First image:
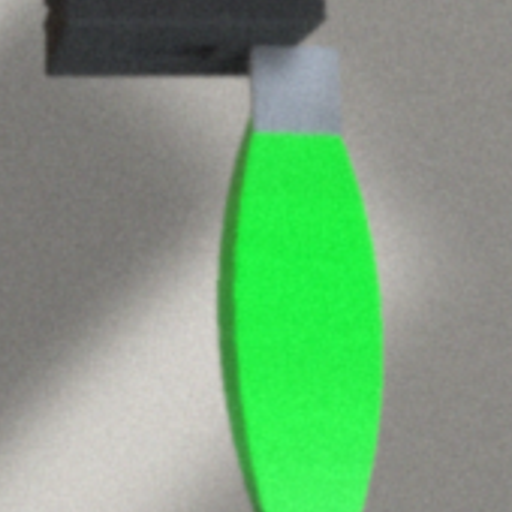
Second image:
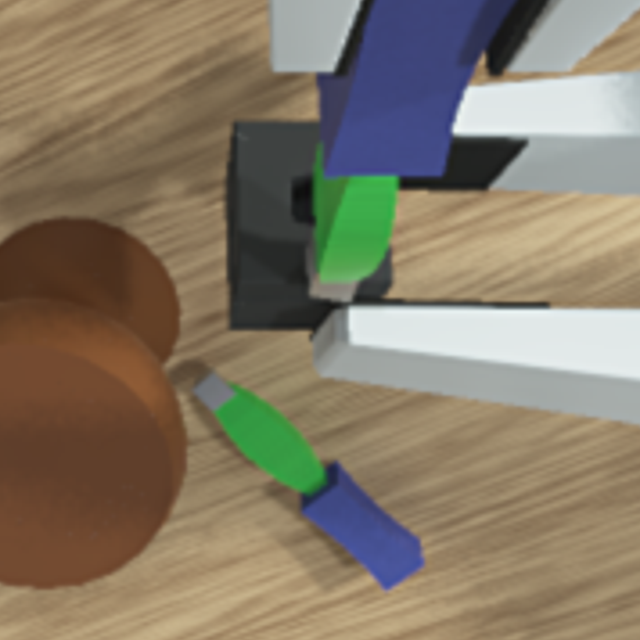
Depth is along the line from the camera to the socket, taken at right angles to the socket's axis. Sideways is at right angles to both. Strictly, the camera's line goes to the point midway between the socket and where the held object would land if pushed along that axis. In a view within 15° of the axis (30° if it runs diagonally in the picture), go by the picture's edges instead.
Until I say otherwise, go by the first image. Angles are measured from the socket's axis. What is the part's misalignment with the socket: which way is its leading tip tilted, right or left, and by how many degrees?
Right, 2 degrees
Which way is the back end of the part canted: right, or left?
It's canted left.
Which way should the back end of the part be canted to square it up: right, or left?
It should be canted right.
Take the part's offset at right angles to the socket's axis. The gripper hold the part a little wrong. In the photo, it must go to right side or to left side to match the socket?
Left side
